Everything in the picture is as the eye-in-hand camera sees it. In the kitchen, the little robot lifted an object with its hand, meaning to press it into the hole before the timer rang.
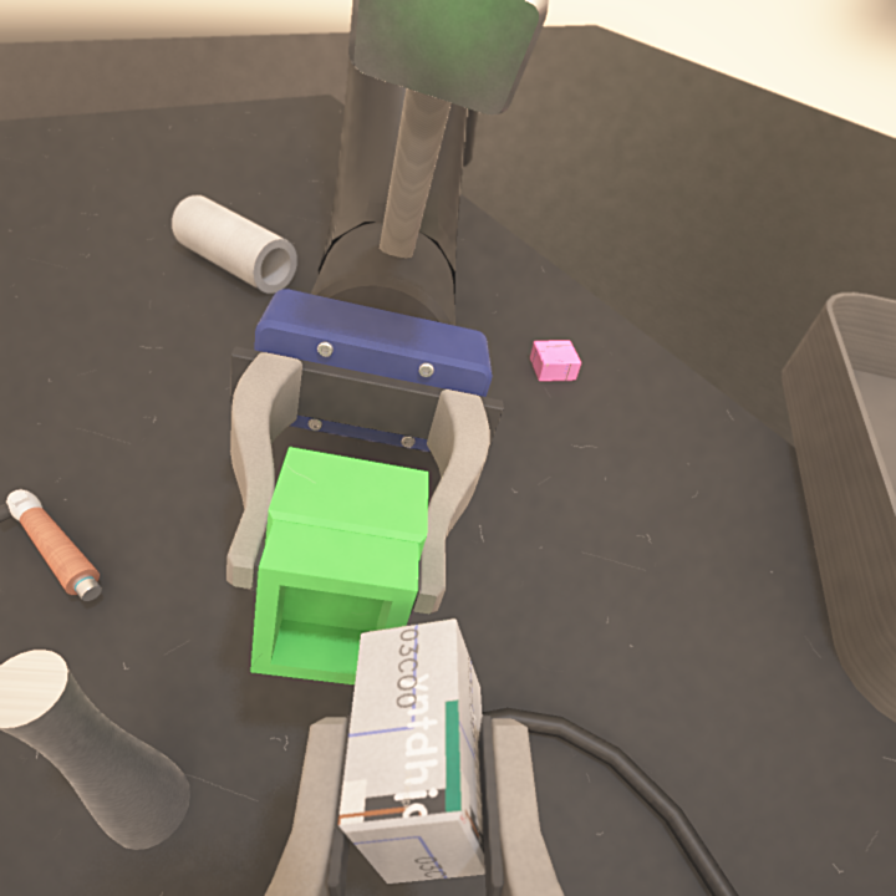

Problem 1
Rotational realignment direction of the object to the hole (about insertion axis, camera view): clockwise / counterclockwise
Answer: clockwise
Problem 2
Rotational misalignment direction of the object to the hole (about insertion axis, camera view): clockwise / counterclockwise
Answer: counterclockwise
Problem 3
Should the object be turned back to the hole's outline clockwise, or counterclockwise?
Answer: clockwise
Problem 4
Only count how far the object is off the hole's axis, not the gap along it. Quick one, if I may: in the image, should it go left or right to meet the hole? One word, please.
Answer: left
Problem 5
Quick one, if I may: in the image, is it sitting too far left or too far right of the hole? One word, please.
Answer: right
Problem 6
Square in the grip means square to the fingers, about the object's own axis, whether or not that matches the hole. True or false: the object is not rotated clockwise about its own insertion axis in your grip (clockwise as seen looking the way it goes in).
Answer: True
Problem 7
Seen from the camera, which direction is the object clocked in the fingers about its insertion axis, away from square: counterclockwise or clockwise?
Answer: counterclockwise
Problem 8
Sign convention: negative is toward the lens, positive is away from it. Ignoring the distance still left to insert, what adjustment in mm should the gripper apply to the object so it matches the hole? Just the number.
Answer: 6.6
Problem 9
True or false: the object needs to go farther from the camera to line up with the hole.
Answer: True
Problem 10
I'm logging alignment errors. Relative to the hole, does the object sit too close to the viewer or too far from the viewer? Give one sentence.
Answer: It sits too close to the viewer.
